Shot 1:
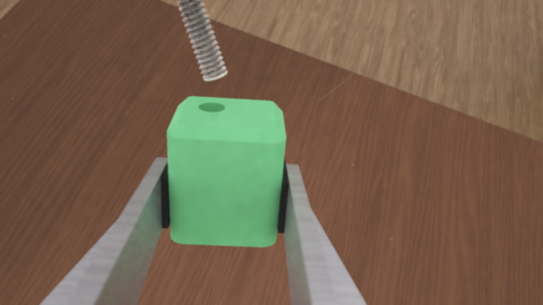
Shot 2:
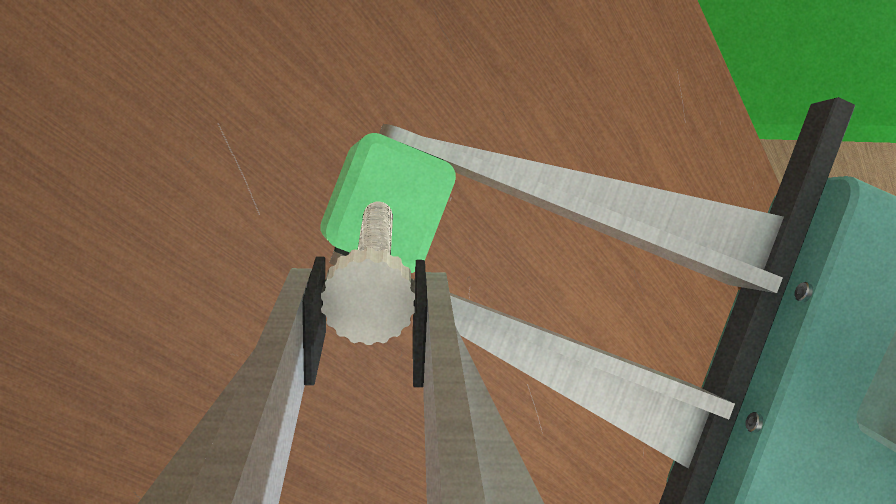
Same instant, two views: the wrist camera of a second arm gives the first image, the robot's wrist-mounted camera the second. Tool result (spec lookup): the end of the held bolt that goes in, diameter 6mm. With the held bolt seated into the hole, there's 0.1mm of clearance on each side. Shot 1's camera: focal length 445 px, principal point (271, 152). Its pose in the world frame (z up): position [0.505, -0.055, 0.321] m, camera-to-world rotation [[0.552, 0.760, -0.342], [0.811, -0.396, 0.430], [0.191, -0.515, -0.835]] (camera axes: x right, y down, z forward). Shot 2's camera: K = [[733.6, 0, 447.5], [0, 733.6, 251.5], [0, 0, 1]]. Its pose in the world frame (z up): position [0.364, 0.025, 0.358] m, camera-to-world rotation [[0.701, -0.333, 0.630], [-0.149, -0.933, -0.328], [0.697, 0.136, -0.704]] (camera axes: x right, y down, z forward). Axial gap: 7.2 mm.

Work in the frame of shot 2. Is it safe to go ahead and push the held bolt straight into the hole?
Not yet. Swing the held bolt's rear end 9° to the right and 18° toward the top of the picture, pivoting on its leading end. Move the held bolt 0.6 mm to the right and 1.0 mm toward the bottom of the picture. Then slide it straight in.
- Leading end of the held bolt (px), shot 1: (215, 76)
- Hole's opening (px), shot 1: (212, 107)
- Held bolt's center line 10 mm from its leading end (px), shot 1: (201, 33)
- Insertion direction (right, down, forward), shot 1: [-0.07, 0.89, 0.44]
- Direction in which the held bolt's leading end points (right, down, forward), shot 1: [0.27, 0.87, 0.41]
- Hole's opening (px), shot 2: (377, 218)
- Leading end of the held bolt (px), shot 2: (378, 214)
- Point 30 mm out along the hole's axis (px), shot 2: (398, 223)
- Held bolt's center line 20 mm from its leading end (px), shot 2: (374, 251)
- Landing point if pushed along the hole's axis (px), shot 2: (374, 214)
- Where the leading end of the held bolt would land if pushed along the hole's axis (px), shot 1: (215, 105)
